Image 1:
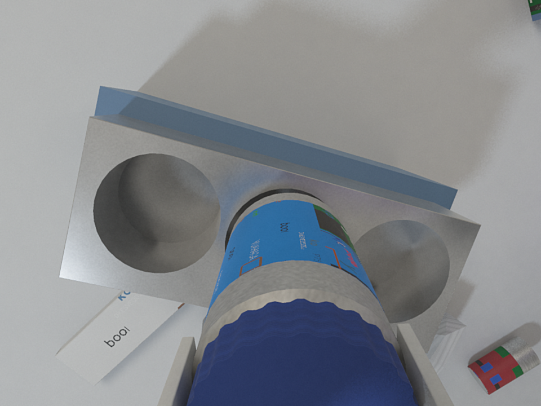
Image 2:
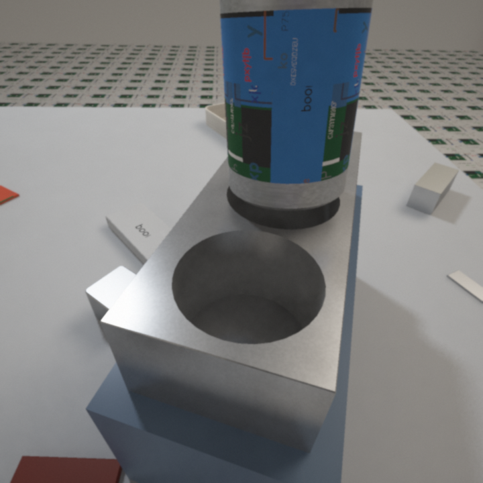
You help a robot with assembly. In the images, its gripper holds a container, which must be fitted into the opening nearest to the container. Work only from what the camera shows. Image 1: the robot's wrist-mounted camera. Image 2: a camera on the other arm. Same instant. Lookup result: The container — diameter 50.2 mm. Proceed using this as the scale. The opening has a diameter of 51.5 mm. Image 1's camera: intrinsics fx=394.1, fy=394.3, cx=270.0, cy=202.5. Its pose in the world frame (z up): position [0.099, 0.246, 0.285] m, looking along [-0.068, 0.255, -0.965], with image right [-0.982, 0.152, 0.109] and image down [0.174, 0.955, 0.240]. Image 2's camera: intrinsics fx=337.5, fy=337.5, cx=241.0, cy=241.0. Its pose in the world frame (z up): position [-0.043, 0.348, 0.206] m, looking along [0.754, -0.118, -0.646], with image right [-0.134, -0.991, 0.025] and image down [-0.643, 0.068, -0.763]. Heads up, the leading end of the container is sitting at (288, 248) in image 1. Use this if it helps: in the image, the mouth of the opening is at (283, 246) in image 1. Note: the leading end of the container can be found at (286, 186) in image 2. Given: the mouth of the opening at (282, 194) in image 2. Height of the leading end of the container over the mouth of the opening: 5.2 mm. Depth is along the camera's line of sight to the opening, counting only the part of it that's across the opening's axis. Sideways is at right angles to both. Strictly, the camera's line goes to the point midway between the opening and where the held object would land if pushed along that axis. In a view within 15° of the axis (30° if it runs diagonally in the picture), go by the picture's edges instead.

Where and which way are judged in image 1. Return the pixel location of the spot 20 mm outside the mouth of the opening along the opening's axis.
(291, 263)

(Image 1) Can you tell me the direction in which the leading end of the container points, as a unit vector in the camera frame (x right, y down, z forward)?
[0.01, -0.30, 0.96]

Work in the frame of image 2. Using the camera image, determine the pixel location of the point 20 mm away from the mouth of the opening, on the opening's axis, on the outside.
(287, 153)

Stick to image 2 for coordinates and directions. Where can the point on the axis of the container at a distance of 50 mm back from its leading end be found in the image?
(291, 58)

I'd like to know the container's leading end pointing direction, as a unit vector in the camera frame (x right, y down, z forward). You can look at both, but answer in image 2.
[0.03, 0.84, 0.55]

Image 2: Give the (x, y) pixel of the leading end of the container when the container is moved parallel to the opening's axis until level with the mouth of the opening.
(284, 196)

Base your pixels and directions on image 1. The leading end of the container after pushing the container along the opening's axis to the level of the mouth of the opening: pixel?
(286, 244)

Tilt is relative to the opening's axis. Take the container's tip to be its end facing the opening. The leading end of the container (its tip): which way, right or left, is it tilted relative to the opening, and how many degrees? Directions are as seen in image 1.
Right, 7.8°

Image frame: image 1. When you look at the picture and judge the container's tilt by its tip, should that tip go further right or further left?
The tip should go further left.

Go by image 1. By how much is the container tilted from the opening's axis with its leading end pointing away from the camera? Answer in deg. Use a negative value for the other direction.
-0.3
